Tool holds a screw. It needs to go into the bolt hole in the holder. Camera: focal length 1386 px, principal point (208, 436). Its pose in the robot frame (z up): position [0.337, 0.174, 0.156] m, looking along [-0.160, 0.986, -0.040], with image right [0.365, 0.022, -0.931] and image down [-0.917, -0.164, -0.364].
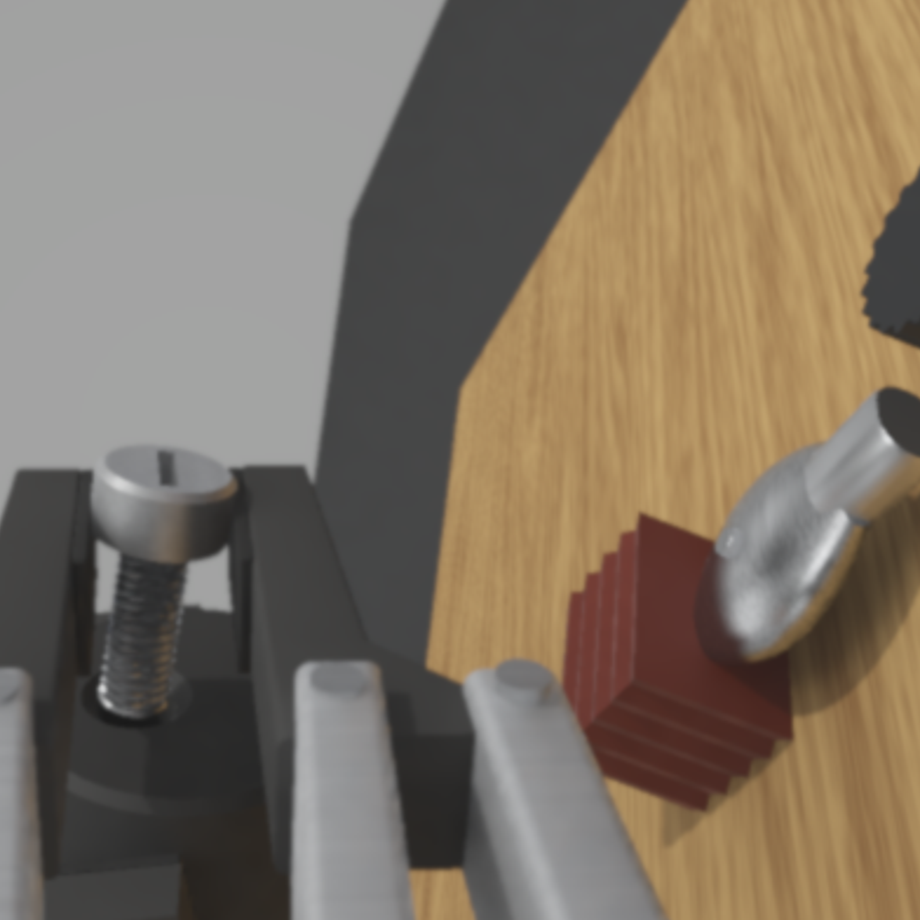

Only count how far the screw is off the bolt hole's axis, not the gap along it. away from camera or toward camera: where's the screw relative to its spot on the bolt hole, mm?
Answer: toward camera, 4.9 mm
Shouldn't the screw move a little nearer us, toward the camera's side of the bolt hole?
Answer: No
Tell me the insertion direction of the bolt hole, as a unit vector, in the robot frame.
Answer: [-0.90, 0.26, -0.35]
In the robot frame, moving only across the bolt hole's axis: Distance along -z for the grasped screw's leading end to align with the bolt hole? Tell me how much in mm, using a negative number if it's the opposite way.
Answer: -0.5
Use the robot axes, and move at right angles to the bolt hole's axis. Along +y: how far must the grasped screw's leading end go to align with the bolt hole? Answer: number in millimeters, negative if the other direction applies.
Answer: +4.7
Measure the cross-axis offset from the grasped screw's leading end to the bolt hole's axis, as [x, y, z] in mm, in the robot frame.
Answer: [1.2, 4.7, 0.5]
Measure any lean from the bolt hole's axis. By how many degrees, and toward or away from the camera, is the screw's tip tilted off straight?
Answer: 5 degrees, toward the camera.
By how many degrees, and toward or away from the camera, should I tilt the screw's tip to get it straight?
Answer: 5 degrees, away from the camera.
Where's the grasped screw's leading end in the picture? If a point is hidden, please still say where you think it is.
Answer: (133, 699)
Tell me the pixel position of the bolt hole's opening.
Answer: (136, 694)
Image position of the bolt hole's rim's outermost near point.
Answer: (137, 718)
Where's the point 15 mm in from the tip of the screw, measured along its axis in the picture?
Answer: (151, 580)
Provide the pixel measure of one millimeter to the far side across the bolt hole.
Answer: 5.0
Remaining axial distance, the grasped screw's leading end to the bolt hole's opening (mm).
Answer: 2.7 mm
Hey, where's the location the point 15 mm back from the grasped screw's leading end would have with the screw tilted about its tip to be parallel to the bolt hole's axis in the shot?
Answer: (130, 585)
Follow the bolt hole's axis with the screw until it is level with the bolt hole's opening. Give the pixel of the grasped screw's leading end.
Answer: (133, 719)
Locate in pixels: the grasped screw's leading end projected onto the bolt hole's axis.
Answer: (136, 675)
